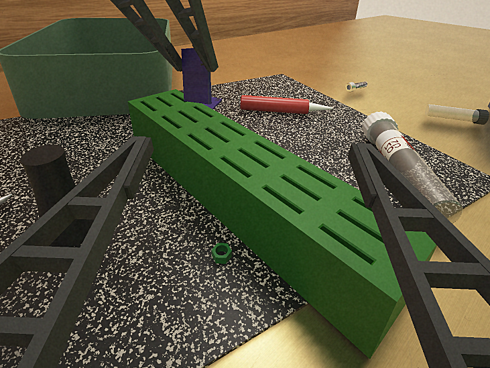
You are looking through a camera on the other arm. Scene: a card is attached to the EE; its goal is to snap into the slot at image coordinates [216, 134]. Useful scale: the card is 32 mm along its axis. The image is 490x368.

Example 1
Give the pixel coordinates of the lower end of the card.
(197, 102)

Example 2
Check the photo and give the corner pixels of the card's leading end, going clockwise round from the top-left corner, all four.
(183, 101), (186, 100), (211, 104), (208, 104)

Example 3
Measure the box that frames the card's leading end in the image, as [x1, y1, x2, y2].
[183, 100, 211, 104]

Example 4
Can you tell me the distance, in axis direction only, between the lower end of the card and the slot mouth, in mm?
27.5 mm

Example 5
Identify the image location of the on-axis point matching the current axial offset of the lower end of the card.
(215, 96)

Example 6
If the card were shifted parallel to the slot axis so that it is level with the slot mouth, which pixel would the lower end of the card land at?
(199, 141)

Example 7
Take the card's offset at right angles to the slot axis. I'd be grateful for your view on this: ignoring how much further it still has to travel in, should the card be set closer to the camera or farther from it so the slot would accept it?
farther

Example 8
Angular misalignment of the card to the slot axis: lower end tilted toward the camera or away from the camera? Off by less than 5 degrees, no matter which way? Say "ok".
Toward

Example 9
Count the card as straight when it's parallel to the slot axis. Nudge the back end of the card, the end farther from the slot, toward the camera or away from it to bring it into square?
Toward the camera

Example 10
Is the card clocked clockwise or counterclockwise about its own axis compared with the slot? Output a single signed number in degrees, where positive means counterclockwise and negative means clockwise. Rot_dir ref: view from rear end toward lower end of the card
5
